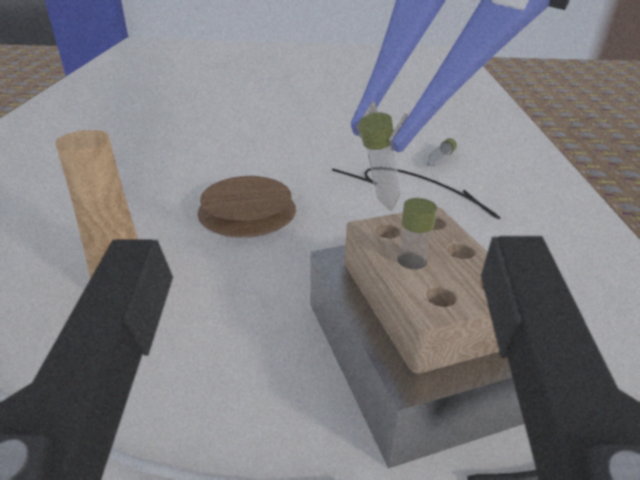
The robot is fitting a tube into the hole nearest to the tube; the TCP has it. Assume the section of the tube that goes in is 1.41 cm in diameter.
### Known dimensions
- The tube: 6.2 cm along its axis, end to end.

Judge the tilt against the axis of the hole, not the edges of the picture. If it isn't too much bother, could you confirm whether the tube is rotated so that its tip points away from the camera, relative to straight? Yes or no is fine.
Yes
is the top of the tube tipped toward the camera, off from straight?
yes
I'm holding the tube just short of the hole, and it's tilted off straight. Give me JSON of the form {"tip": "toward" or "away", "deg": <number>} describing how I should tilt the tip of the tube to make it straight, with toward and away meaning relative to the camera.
{"tip": "toward", "deg": 15}
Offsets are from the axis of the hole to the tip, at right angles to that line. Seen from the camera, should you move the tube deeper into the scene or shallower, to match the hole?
Shallower
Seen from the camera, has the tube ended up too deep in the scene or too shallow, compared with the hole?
Too deep
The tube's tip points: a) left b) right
b
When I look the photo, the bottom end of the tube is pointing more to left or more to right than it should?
right
